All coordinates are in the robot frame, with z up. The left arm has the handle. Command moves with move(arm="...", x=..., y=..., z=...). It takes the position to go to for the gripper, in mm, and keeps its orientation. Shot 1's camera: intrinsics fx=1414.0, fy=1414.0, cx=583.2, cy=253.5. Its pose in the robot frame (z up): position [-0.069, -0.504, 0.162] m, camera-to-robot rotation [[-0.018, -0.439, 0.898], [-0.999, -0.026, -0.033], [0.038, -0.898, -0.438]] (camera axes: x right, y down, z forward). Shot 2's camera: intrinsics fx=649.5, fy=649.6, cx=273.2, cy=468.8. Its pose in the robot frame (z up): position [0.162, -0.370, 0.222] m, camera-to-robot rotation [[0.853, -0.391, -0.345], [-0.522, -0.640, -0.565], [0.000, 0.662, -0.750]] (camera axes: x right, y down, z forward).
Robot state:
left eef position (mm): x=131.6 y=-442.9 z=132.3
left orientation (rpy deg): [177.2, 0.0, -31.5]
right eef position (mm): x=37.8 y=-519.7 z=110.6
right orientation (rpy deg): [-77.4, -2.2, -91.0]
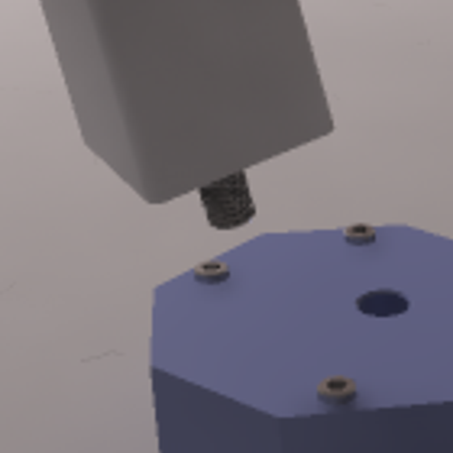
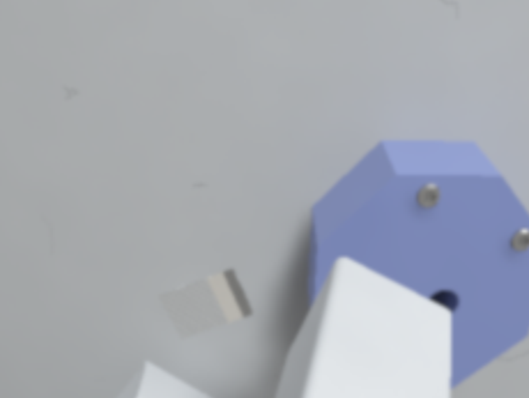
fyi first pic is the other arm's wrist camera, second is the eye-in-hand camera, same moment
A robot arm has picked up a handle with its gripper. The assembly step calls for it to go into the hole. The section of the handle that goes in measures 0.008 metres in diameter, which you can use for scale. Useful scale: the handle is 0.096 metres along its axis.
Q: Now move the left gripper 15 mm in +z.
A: move(arm="left", x=131.6, y=-442.9, z=147.3)

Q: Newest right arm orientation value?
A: [-77.4, -2.2, -91.0]
